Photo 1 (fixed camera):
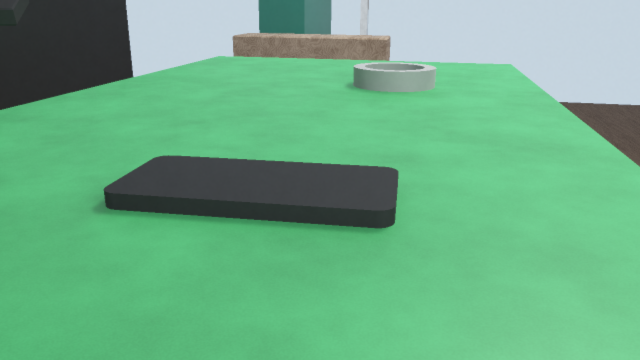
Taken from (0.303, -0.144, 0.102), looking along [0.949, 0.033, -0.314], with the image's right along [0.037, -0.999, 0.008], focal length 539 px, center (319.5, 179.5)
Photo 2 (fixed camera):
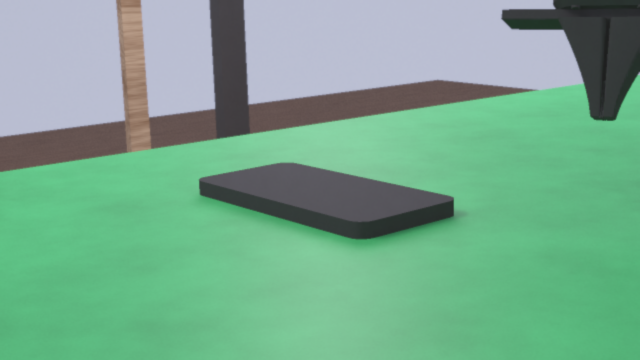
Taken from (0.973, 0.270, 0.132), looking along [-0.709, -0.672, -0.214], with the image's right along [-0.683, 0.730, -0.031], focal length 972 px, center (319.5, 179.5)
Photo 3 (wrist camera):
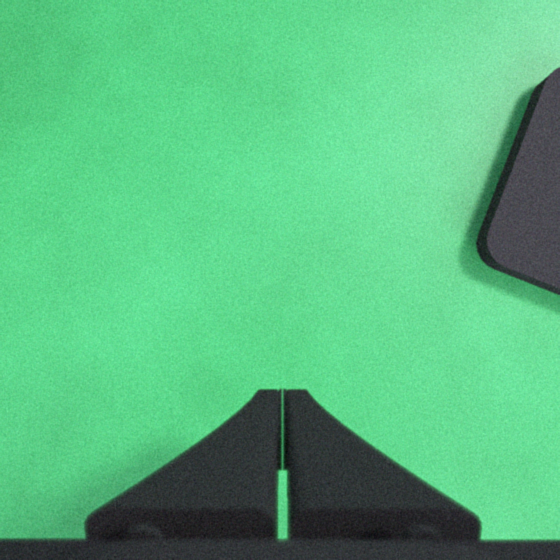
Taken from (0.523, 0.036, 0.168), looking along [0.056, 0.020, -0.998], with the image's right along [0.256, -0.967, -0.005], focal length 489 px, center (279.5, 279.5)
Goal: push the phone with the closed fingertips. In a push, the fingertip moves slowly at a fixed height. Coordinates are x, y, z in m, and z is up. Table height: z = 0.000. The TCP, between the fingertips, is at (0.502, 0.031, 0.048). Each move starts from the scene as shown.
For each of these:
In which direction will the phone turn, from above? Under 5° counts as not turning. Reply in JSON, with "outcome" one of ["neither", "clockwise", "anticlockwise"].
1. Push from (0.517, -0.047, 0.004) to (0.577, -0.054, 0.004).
{"outcome": "clockwise"}
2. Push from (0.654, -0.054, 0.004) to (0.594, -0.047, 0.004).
{"outcome": "anticlockwise"}
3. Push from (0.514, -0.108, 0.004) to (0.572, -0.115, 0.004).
{"outcome": "anticlockwise"}
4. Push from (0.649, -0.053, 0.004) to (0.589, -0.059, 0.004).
{"outcome": "anticlockwise"}
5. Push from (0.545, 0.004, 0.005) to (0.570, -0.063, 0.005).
{"outcome": "neither"}
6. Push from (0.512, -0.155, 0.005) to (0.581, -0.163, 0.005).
{"outcome": "anticlockwise"}
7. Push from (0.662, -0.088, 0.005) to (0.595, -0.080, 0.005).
{"outcome": "anticlockwise"}
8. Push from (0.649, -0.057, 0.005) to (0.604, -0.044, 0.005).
{"outcome": "anticlockwise"}
